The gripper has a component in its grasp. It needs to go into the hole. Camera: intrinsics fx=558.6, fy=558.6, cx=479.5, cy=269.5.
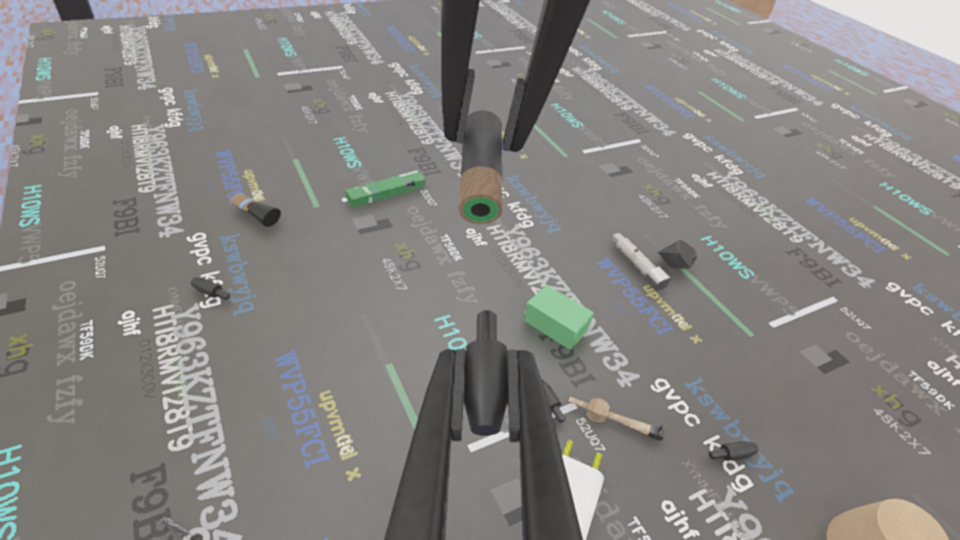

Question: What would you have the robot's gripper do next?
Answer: Move the component 0.24 cm left and 0.33 cm closer to the camera. Then slide it straight in.
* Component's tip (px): [486, 313]
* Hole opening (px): [480, 209]
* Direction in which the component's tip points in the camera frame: [0.02, -0.80, 0.60]
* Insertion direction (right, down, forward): [0.02, -0.80, 0.60]
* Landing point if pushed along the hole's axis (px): [488, 217]
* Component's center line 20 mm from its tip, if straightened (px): [486, 380]
